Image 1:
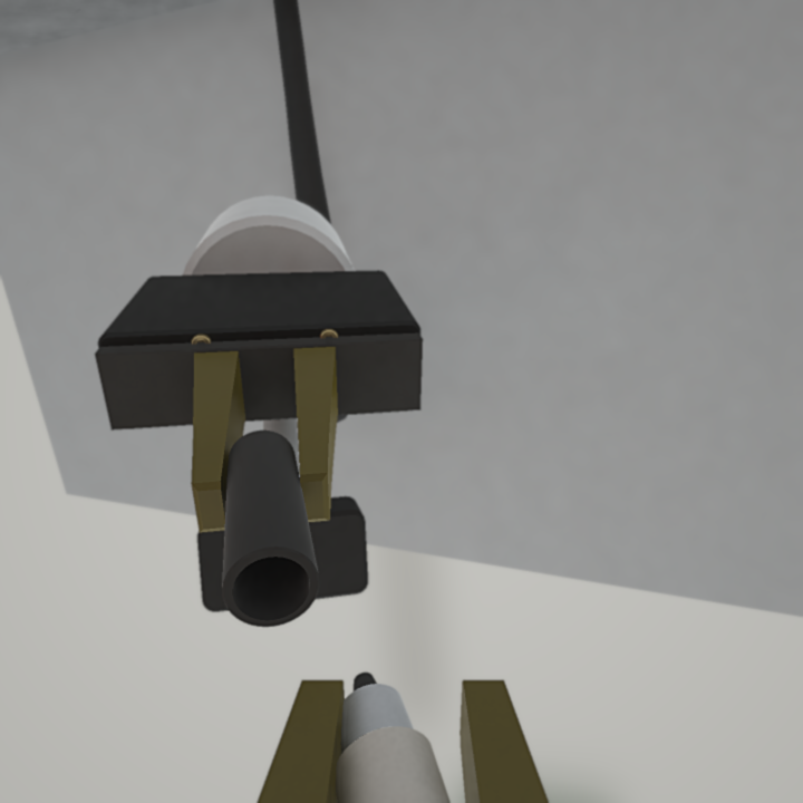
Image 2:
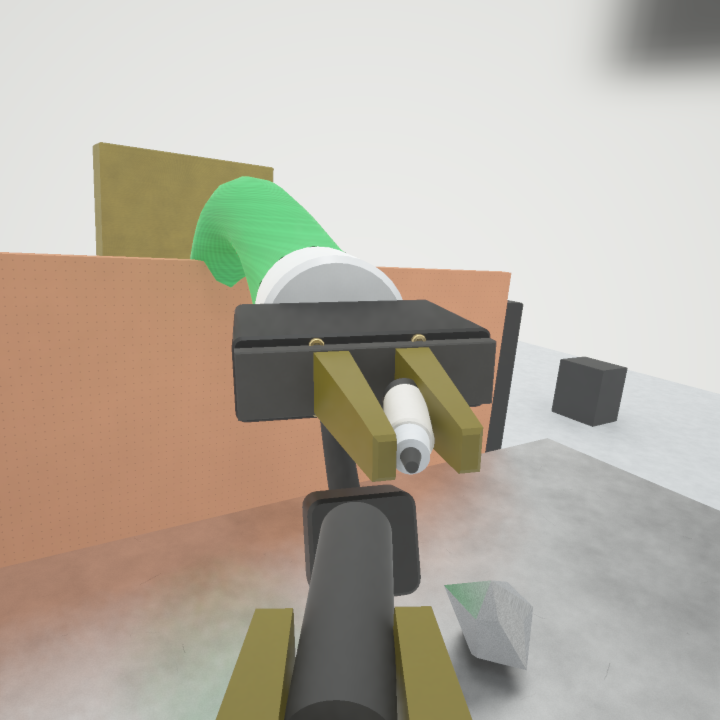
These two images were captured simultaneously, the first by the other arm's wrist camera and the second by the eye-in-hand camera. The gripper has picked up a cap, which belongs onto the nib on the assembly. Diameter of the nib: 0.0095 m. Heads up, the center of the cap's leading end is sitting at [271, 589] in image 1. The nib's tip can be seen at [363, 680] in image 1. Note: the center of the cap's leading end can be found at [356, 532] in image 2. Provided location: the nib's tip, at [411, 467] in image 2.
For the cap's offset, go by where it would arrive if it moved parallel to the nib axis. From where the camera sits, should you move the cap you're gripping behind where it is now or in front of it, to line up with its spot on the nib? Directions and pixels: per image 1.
Behind

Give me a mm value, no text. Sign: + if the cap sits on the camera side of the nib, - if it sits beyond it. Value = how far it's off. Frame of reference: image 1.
10

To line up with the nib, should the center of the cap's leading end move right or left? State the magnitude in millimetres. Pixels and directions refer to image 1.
Right, 11 mm

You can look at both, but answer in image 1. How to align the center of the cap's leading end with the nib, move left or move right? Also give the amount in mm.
Right, 11 mm
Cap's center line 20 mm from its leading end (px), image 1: [266, 518]
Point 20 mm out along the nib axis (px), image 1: [341, 590]
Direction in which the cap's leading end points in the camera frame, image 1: [0.24, 0.34, -0.91]
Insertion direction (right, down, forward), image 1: [0.24, 0.34, -0.91]
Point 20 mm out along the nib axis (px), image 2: [417, 518]
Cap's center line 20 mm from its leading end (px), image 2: [350, 603]
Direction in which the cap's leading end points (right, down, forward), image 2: [0.04, -0.27, 0.96]
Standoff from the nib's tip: 12 mm
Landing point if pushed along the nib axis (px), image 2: [358, 502]
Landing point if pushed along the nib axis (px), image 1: [276, 644]
